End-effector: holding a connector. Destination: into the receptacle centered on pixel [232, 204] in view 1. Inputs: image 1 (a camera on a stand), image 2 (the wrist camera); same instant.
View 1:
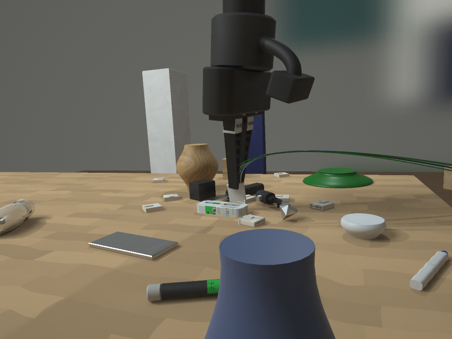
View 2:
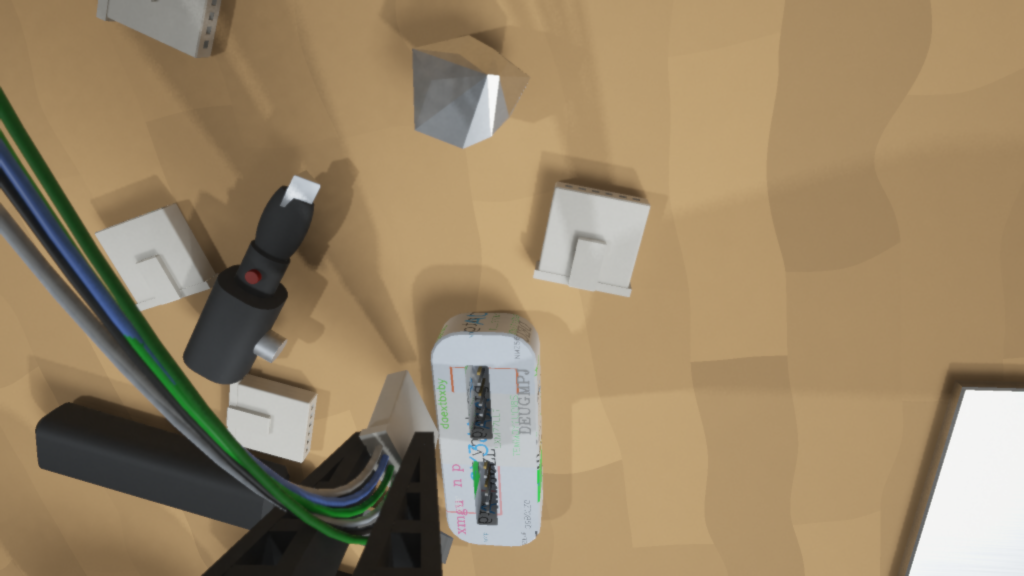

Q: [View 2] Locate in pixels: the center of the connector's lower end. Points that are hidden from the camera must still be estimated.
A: [413, 404]
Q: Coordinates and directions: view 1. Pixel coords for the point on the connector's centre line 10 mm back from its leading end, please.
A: [236, 192]
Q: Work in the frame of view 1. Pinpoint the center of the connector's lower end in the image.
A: [238, 200]
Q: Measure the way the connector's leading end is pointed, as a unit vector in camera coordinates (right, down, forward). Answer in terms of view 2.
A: [0.05, -0.48, 0.87]
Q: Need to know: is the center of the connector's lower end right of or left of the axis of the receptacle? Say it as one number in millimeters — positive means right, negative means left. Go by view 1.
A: 7.9
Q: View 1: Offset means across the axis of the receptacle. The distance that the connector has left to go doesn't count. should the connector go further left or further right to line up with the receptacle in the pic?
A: further left
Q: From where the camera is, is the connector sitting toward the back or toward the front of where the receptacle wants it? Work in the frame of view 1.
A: back
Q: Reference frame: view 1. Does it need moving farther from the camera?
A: No.
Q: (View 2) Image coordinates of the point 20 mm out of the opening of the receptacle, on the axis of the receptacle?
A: [464, 456]
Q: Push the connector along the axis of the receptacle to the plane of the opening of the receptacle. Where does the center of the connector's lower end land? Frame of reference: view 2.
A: [415, 400]
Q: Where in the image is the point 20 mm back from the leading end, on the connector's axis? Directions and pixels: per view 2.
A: [395, 465]
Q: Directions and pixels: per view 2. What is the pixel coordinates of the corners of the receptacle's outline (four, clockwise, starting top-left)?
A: [464, 365], [488, 365], [493, 439], [470, 438]
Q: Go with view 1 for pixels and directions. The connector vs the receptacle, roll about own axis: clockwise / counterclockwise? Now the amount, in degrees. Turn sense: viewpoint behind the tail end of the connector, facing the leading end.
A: counterclockwise, 15°
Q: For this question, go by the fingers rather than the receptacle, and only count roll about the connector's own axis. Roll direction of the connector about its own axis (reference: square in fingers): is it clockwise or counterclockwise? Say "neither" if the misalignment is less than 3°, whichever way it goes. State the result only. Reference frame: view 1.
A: counterclockwise
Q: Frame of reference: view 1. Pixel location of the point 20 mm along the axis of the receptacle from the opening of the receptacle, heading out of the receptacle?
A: [231, 188]
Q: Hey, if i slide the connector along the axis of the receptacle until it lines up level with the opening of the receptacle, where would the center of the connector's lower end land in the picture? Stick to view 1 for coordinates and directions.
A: [238, 201]
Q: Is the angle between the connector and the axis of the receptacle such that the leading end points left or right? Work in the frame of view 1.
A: right
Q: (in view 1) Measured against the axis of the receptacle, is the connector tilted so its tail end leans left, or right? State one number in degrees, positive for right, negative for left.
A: -7
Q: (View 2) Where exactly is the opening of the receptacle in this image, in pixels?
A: [479, 403]
